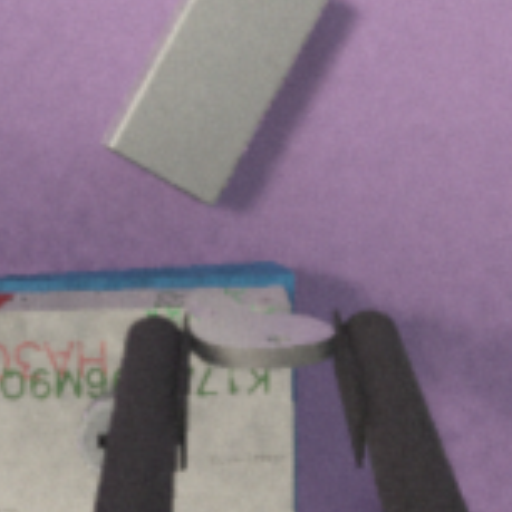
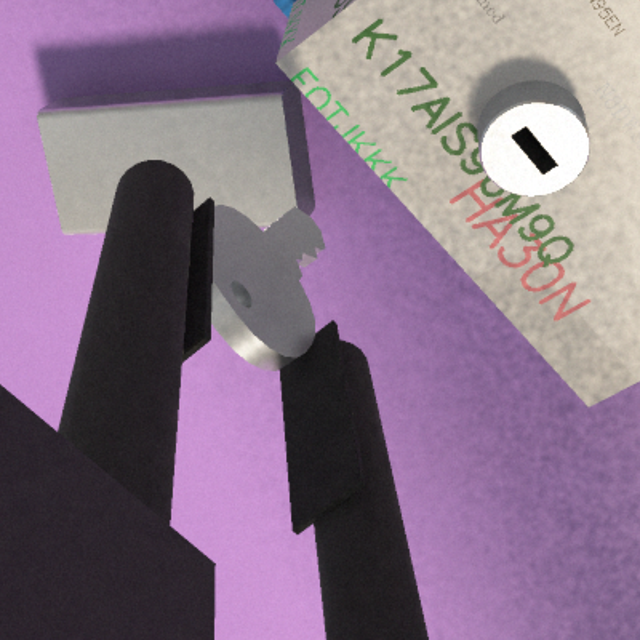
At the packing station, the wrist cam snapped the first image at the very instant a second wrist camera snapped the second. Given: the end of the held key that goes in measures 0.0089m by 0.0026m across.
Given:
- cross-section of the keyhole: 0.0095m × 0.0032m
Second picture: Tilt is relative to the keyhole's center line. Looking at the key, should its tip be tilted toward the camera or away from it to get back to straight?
toward
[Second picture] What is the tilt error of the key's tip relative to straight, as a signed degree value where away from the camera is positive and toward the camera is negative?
+18°
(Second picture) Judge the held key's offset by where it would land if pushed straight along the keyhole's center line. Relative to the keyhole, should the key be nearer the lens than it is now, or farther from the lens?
Nearer
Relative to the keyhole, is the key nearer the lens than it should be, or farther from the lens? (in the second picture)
Farther
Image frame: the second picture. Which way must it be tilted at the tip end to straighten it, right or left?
left
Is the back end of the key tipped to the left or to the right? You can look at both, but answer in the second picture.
left
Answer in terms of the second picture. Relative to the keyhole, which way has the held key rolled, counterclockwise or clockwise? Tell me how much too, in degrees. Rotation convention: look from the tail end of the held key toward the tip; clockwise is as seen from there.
0°
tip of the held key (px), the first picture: (199, 300)
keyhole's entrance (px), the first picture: (119, 440)
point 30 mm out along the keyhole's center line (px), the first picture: (104, 485)
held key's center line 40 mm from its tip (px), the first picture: (280, 351)
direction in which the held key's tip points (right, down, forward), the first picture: [-0.34, -0.18, 0.92]
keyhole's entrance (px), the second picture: (534, 150)
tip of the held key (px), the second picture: (310, 228)
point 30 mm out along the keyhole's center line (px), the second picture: (550, 249)
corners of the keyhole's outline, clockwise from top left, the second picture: (509, 135), (526, 125), (559, 165), (542, 175)
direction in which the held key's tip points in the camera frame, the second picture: [0.29, -0.26, 0.92]
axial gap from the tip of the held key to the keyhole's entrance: 17 mm
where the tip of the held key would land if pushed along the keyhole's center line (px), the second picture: (319, 177)
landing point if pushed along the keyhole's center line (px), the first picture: (201, 288)
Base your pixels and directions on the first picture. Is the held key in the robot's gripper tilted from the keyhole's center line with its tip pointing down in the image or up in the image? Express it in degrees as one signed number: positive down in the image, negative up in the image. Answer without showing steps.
-3
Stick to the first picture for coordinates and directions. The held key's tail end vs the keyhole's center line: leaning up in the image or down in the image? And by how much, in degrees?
down, 3°
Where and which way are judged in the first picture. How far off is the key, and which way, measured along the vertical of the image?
32 mm toward the top
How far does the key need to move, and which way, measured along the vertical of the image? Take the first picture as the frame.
32 mm toward the bottom
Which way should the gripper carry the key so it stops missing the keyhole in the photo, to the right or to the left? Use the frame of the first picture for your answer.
It should carry it to the left.
